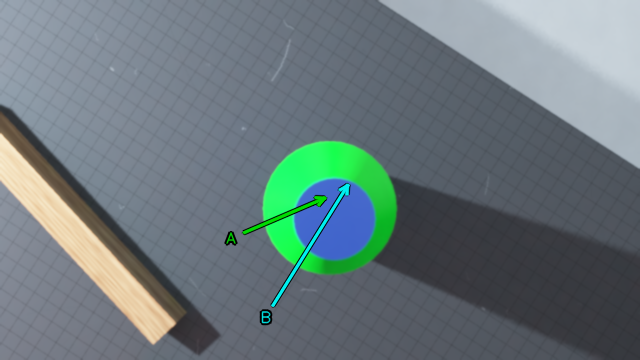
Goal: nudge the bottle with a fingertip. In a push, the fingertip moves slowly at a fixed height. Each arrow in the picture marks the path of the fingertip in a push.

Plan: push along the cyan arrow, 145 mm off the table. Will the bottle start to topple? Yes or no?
Yes
